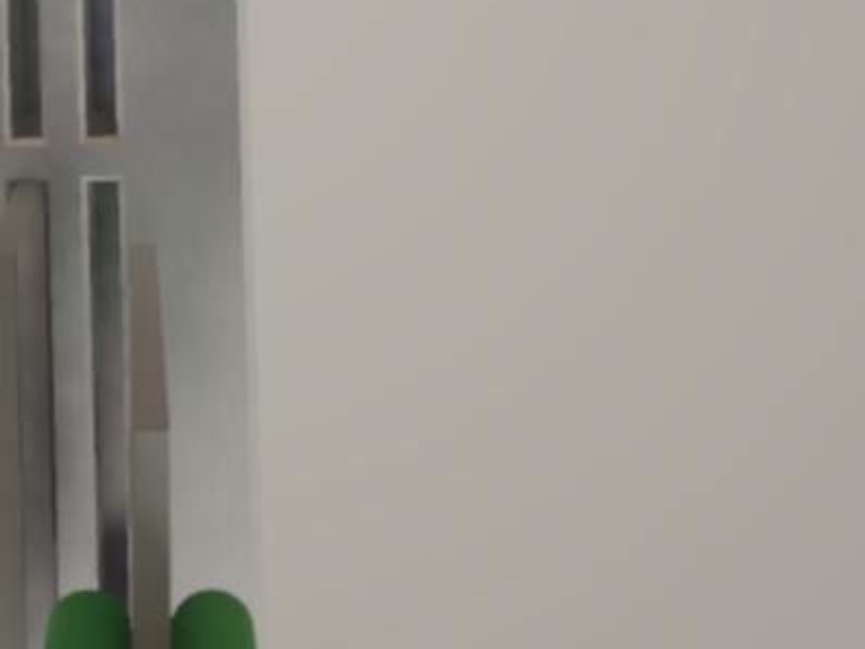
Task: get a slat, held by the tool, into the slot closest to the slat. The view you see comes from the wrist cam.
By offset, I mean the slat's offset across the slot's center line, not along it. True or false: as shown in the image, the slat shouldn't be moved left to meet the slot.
False
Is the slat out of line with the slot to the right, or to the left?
right
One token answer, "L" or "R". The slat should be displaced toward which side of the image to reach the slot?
L
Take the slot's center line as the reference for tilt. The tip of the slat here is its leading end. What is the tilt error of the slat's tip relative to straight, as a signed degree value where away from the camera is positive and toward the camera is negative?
-2°
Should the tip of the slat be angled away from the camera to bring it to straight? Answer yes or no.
yes
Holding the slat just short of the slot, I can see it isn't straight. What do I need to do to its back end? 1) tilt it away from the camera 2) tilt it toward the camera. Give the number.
2
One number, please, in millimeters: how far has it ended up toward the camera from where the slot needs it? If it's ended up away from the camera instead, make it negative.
-3.7 mm
